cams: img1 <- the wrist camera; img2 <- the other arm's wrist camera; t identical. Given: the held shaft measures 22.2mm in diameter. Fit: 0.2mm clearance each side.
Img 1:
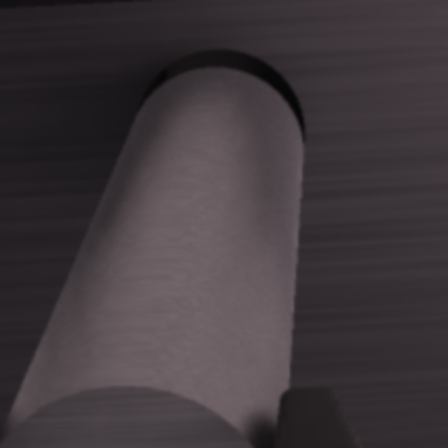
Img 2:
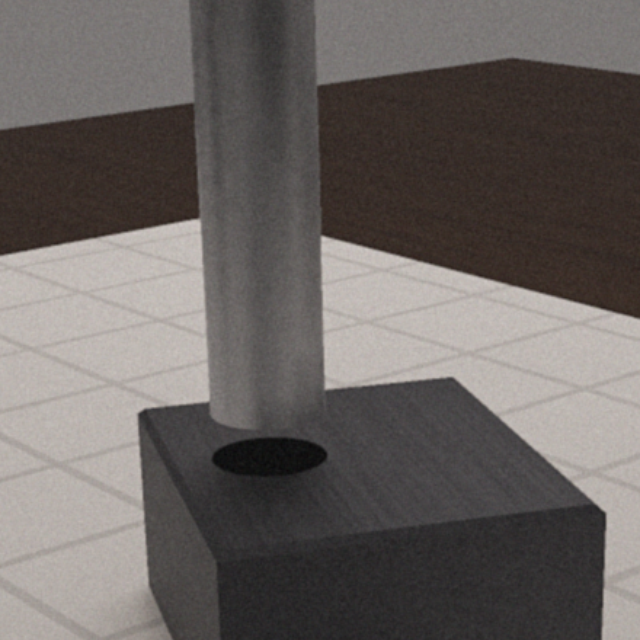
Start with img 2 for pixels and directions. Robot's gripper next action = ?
It's lined up and straight, so guide it straight in.
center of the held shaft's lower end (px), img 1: (216, 151)
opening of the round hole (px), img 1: (220, 131)
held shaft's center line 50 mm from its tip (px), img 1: (182, 294)
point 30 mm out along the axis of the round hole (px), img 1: (203, 202)
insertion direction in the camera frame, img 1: [-0.03, -0.28, 0.96]
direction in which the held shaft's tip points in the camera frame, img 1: [-0.03, -0.28, 0.96]
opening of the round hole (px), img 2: (269, 456)
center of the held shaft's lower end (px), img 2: (268, 410)
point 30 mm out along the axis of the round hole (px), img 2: (263, 306)
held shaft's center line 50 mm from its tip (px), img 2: (257, 150)
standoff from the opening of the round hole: 9.3 mm
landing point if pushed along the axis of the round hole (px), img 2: (269, 456)
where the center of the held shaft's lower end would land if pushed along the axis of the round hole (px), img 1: (221, 131)
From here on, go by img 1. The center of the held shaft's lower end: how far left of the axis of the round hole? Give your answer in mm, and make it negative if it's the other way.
-0.1
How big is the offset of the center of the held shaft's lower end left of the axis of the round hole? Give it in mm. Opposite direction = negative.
-0.1
